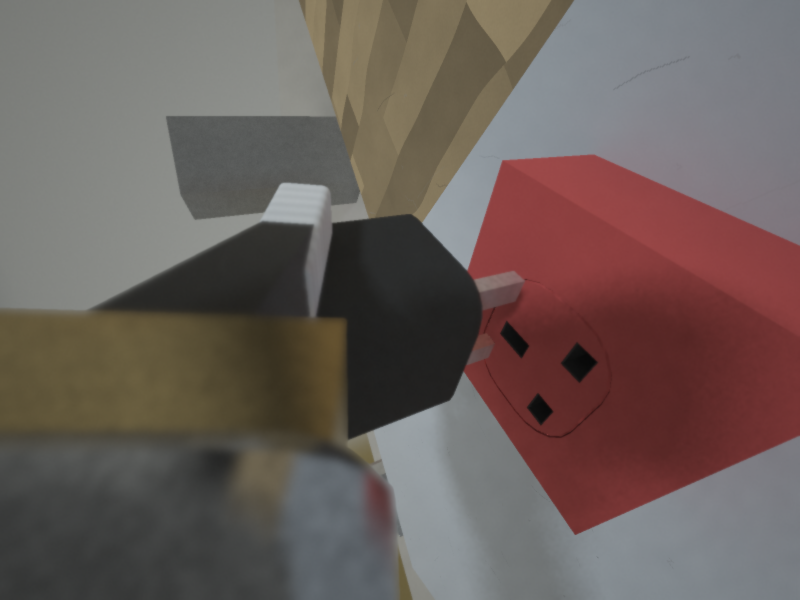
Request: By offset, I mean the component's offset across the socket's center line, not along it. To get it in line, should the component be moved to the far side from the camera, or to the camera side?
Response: To the camera side, 1 mm.

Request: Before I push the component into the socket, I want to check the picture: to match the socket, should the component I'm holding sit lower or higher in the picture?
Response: lower

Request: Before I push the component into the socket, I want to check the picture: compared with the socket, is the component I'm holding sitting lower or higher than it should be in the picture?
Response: higher
